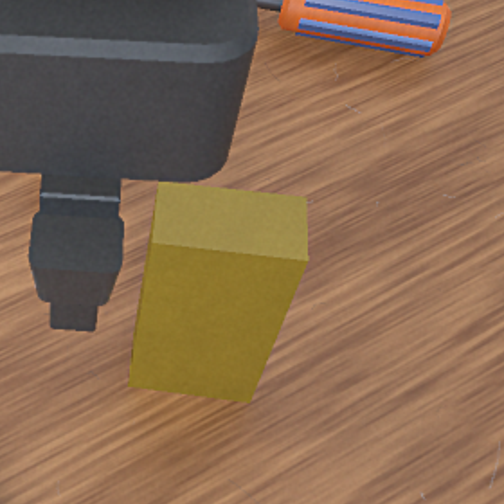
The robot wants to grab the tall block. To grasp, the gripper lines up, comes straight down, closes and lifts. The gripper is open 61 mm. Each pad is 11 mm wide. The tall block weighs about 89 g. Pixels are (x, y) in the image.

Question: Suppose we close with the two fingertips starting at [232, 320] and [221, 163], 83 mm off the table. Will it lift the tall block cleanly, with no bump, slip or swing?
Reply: Yes.
